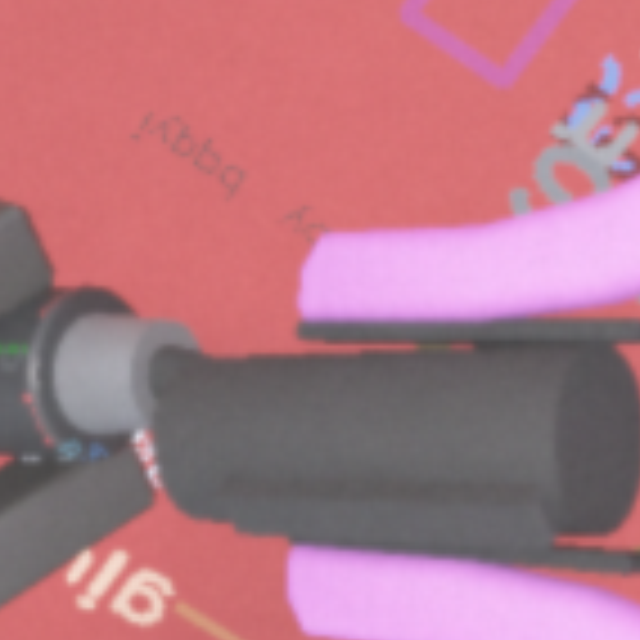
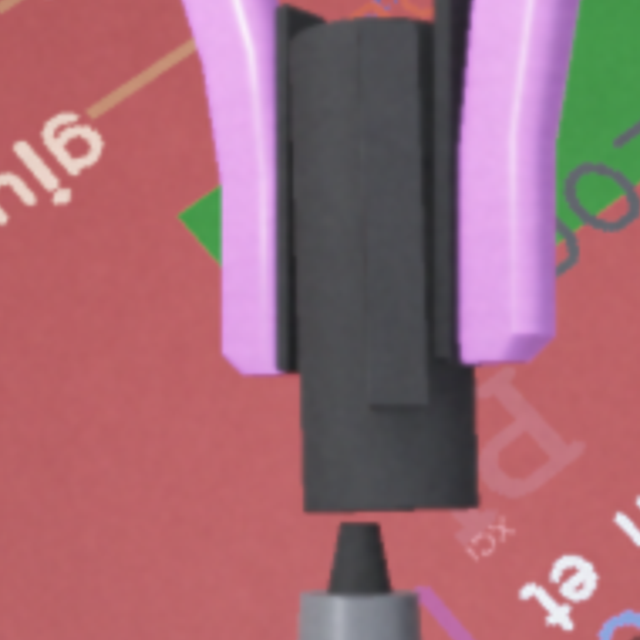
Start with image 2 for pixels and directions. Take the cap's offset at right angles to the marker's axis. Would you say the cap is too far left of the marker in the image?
No
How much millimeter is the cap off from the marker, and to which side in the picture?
2.9 mm to the right
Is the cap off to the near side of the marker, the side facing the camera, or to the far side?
near
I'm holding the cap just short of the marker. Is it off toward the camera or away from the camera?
It's off toward the camera.
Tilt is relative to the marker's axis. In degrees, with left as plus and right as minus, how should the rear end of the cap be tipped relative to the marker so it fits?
-2°
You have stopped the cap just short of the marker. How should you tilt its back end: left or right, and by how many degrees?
Right, 2°
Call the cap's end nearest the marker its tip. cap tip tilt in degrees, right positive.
2
